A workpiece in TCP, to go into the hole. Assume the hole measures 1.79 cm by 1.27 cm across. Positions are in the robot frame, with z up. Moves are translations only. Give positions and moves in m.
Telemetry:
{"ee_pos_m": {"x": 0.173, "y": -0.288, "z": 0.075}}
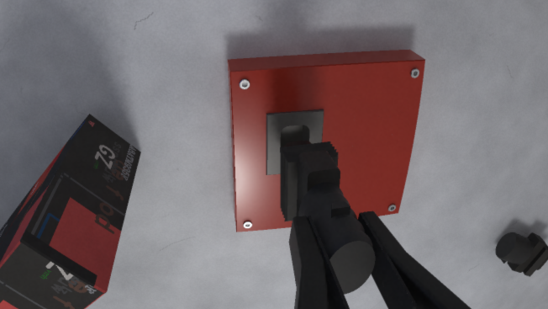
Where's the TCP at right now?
{"x": 0.173, "y": -0.288, "z": 0.075}
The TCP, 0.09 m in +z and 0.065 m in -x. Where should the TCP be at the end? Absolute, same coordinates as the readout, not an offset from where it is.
{"x": 0.108, "y": -0.288, "z": 0.165}
